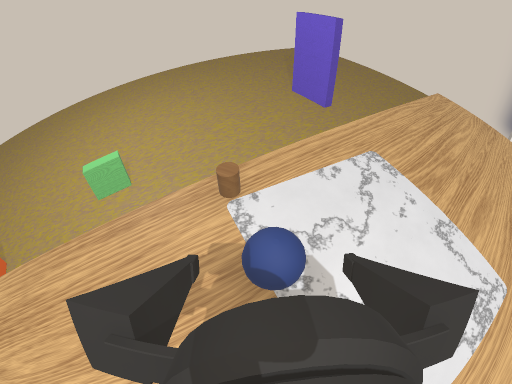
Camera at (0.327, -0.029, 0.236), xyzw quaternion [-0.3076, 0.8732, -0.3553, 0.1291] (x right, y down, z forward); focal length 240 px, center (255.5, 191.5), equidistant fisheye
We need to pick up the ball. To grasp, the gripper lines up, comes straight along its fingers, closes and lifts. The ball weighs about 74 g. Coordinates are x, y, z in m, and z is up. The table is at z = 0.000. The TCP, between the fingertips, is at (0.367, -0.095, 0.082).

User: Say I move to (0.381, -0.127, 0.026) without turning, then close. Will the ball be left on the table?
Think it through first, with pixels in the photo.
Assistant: Open fingertips: (223, 261) and (329, 259)
Their height above the table: 0.026 m
Way in: clear.
The fingers overlap it by 0.033 m from their tips.
Width at the pads: 0.061 m
Once gripped, the pads press on it head-on.
Weight: about 74 g
Center of mass: (273, 258)
The pads can hold that.
Answer: No.

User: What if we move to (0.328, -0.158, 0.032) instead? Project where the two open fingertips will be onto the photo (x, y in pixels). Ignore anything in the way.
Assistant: (287, 266) and (385, 260)

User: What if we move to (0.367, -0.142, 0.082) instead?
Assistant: (241, 225) and (365, 222)

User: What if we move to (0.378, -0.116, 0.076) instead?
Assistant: (210, 243) and (341, 241)

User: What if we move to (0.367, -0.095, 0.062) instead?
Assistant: (205, 276) and (336, 275)

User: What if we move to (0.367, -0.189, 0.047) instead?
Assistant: (274, 216) and (369, 214)

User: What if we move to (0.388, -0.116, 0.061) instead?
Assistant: (204, 245) and (326, 245)

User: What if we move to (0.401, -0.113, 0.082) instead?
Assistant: (187, 224) and (316, 225)

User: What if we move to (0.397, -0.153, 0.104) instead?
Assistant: (221, 182) and (347, 182)
